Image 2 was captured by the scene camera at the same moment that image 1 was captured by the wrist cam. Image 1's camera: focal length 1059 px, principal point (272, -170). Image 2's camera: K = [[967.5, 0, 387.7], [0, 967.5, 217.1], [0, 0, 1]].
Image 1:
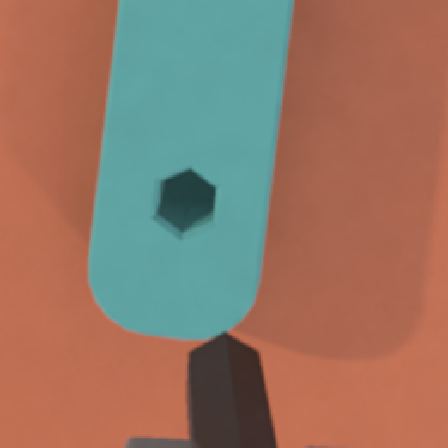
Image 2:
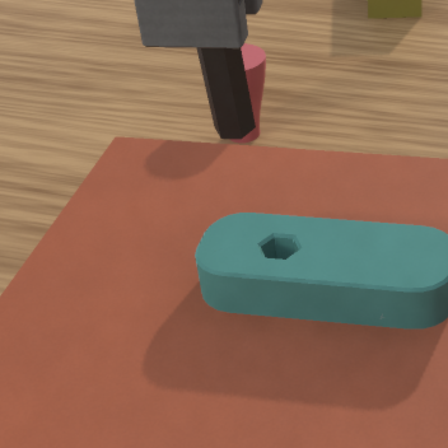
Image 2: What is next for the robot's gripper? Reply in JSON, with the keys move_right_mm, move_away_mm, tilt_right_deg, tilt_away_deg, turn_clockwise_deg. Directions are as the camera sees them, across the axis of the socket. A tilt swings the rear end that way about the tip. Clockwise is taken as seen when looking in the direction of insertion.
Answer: {"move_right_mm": 6.8, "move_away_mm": 6.2, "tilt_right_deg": 3, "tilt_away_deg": 6, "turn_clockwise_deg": 4}
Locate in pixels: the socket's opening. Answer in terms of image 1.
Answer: (186, 202)
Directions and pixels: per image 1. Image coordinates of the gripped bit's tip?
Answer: (222, 369)
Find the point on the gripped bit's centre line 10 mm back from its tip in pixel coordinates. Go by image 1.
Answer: (228, 421)
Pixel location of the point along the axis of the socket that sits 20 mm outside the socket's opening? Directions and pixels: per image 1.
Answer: (172, 256)
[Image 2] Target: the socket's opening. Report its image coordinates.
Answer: (279, 246)
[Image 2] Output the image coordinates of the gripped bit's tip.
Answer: (235, 129)
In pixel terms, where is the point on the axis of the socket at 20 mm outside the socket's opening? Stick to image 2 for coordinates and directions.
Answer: (271, 179)
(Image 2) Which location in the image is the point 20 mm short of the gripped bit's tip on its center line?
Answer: (219, 52)
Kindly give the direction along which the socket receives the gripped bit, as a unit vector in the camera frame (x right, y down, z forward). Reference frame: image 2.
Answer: [0.02, 0.80, 0.59]
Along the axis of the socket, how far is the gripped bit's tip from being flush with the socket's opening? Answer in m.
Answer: 0.038 m
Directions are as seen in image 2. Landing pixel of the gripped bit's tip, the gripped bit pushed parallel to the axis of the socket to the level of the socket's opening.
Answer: (253, 265)
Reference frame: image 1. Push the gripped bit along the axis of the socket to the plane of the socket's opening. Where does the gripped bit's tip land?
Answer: (236, 238)
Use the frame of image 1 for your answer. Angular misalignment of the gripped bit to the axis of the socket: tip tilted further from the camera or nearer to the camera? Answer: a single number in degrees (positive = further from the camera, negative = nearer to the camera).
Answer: -0.4
